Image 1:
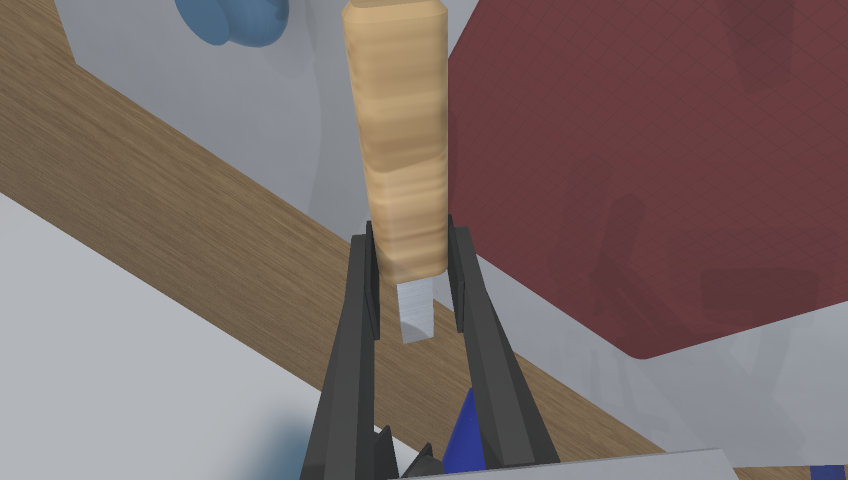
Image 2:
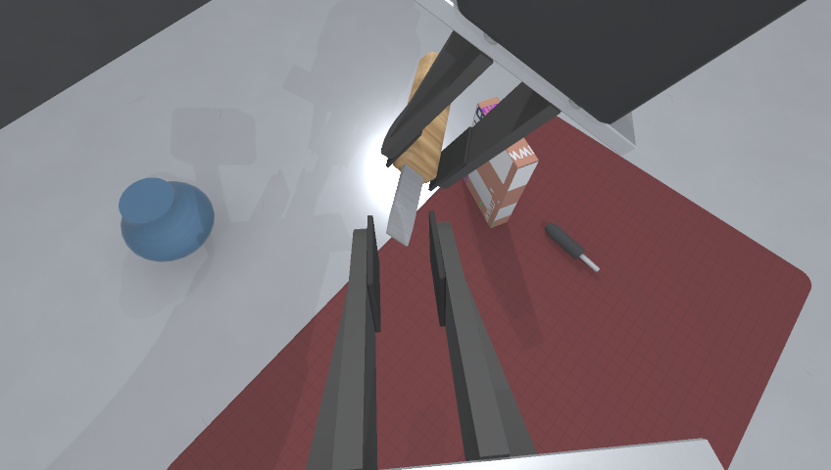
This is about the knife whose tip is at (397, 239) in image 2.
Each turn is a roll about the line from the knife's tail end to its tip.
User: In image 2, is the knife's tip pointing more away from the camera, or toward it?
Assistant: Toward

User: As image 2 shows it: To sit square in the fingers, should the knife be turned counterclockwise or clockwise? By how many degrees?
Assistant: 11 deg counterclockwise

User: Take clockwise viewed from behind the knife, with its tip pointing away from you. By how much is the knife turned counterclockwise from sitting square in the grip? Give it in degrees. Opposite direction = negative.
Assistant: 11
